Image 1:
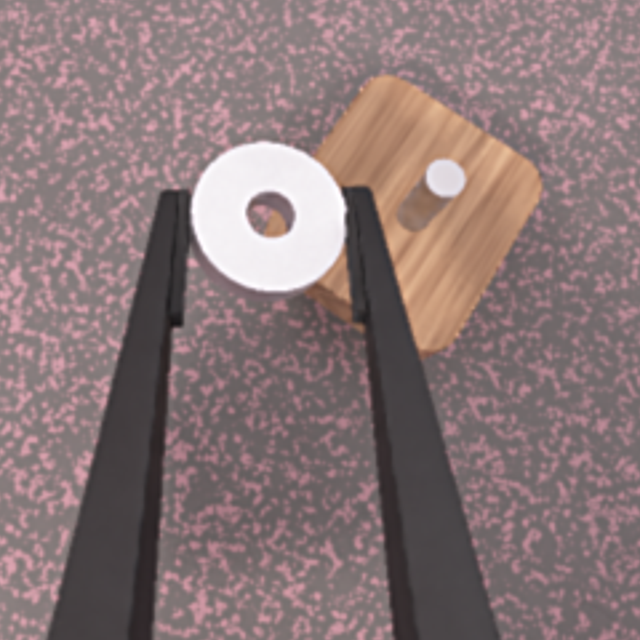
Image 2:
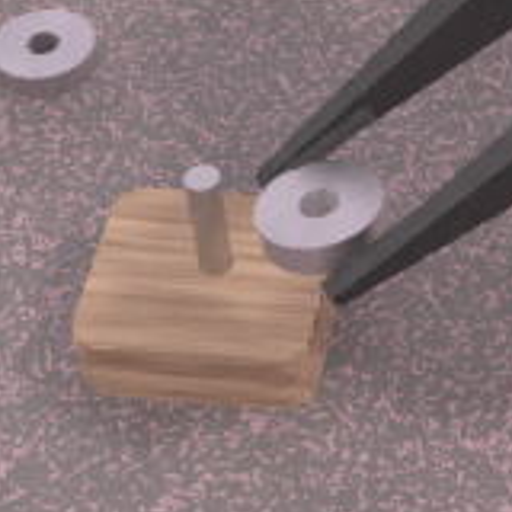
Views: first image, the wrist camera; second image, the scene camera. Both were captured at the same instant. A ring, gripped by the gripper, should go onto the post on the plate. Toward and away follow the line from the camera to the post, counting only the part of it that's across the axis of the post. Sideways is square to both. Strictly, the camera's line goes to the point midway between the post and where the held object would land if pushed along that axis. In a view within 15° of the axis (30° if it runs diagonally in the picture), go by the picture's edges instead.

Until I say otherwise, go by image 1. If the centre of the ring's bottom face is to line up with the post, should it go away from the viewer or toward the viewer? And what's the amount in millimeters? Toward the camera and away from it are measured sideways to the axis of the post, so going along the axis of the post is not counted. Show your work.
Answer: Image 1: leading end at (262, 228), post at (445, 177)
Image 2: leading end at (326, 230), post at (201, 177)
Let g be the gap along the axis, d the offset away from image 1's camera, and s the offset to the right in image 1
s ≈ -26.6 mm
In image 1 it looks -30.1 mm out along the axis: 0.41 g + 0.9 d + 0.15 s = -30.1
In image 2 it looks -16.4 mm out along the axis: 0.72 g + 0.2 d + 0.67 s = -16.4
Solving: g = 11.5 mm, d = -34.2 mm
So: away, 34.2 mm

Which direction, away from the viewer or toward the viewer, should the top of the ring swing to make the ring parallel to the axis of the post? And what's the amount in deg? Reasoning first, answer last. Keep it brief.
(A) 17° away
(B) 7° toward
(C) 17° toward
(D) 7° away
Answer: Leading end at (262, 228)
10 mm back along its center line: (273, 210)
If it were straight, that would be at (266, 214)
The difference has a component of 6.8 px away from the viewer
At about 5.24 px/mm, that's 6.8 / 5.24 = 1.3 mm
Its top leans asin(1.3 / 10) = 7° that way, so its leading end points toward the viewer
So: B

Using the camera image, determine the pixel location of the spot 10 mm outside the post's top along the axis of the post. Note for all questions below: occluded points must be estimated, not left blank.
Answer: (458, 162)

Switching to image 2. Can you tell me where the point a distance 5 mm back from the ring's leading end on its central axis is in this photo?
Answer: (321, 214)

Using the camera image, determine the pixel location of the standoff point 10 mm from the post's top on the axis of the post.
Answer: (196, 147)

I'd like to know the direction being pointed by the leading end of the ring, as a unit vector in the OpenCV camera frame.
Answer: [0.17, 0.78, 0.60]

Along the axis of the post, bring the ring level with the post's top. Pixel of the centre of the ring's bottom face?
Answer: (330, 265)

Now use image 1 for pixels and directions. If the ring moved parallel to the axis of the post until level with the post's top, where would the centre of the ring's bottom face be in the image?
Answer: (258, 243)
